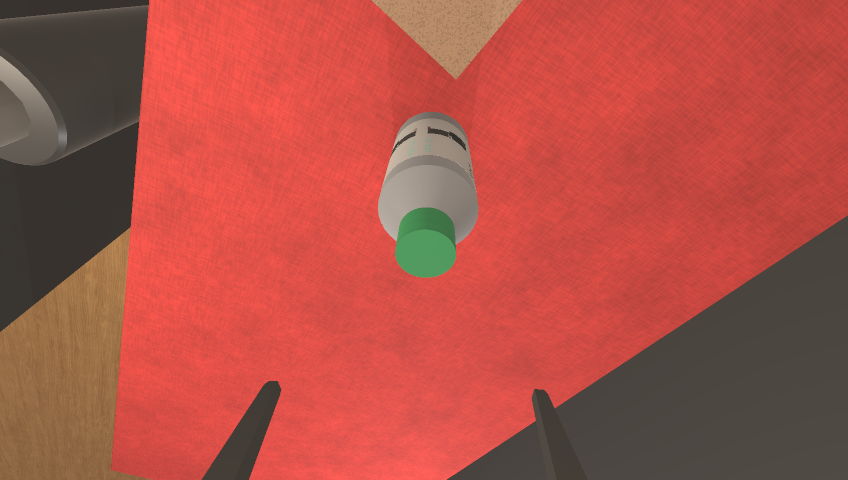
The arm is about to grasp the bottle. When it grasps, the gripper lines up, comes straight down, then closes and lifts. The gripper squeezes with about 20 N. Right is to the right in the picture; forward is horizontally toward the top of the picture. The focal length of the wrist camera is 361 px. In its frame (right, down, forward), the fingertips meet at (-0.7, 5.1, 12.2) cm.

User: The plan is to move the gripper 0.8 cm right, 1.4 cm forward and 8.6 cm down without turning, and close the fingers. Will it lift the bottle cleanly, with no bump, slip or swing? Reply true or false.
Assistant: true

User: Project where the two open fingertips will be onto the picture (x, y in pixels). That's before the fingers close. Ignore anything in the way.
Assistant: (348, 216) and (518, 219)

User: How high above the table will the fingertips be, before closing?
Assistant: 10.0 cm

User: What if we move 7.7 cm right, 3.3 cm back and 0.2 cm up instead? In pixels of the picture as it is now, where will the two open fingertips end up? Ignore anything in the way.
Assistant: (493, 444) and (722, 453)

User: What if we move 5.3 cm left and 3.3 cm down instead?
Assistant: (183, 309) and (386, 314)

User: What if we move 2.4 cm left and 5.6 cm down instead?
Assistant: (272, 274) and (455, 278)

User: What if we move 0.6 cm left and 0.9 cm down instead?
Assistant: (271, 361) and (509, 368)

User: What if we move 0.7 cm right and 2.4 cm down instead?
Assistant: (319, 331) and (539, 337)

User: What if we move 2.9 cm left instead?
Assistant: (197, 382) and (447, 390)

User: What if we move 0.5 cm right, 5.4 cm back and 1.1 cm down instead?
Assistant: (327, 430) and (517, 436)
